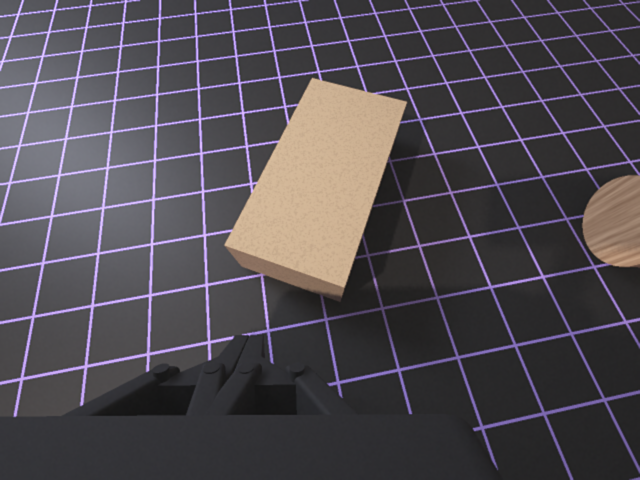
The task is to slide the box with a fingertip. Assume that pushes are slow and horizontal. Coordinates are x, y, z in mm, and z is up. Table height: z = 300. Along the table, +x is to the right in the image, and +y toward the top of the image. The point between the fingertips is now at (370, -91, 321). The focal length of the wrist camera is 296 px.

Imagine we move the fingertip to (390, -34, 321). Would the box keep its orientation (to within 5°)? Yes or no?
Yes
